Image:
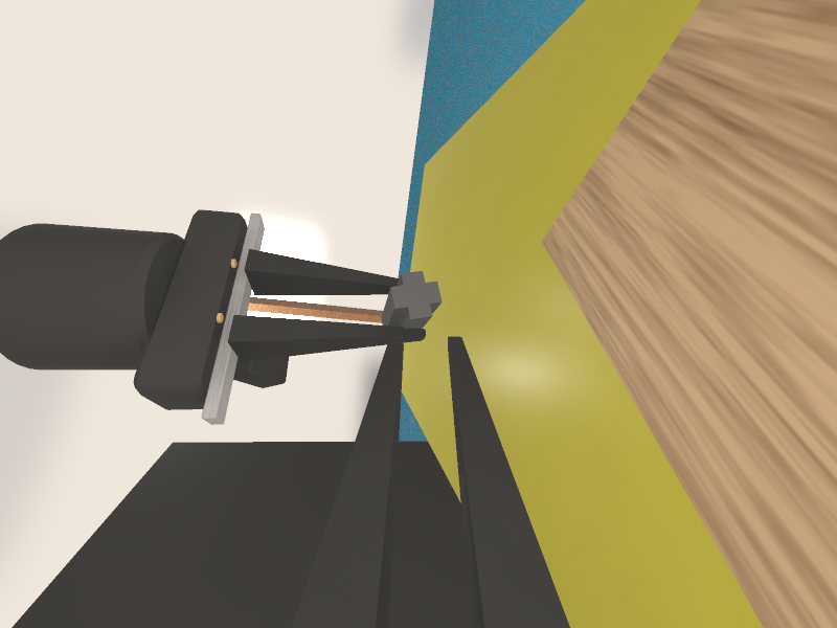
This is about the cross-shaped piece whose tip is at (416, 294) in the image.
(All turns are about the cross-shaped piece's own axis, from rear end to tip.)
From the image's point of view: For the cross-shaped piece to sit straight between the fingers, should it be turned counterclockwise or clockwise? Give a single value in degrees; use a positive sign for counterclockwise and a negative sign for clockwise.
-10

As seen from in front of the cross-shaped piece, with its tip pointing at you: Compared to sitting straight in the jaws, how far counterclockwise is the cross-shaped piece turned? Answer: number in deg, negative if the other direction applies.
+10

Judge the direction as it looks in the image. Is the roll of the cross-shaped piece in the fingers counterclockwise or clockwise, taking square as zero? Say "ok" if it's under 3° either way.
Counterclockwise

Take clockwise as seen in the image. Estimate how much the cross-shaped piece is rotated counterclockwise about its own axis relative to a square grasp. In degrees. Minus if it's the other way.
+10
